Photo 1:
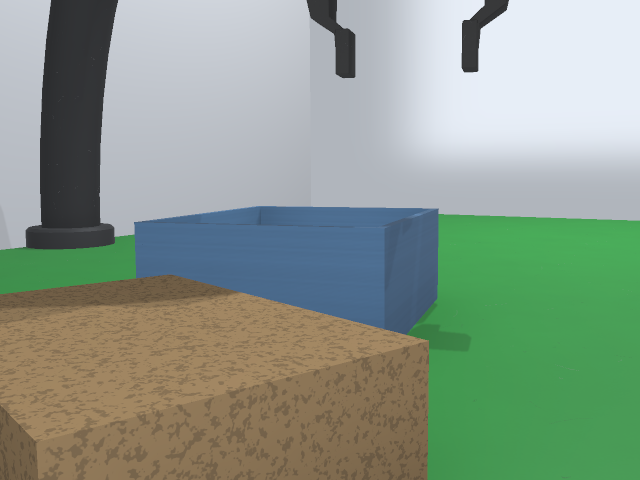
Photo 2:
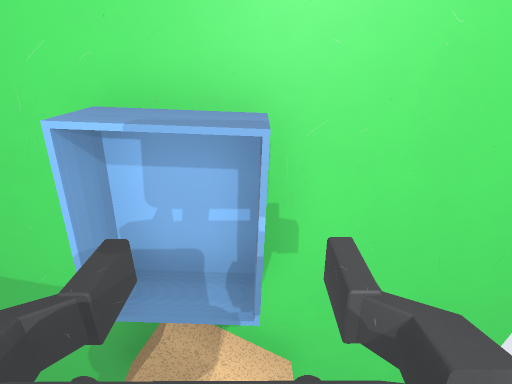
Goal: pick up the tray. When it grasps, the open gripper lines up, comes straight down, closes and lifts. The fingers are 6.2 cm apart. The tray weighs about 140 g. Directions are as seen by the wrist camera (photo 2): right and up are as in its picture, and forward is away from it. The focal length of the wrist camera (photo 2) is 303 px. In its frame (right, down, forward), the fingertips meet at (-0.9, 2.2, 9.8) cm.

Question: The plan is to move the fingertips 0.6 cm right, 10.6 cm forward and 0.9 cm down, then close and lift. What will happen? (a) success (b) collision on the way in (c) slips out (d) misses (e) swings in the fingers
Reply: a

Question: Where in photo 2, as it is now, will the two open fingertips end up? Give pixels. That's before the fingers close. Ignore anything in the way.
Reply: (205, 238) and (297, 238)

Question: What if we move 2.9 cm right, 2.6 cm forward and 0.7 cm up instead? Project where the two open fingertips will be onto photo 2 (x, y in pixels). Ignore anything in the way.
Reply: (229, 229) and (380, 228)

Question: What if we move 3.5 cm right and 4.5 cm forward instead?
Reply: (246, 239) and (377, 238)
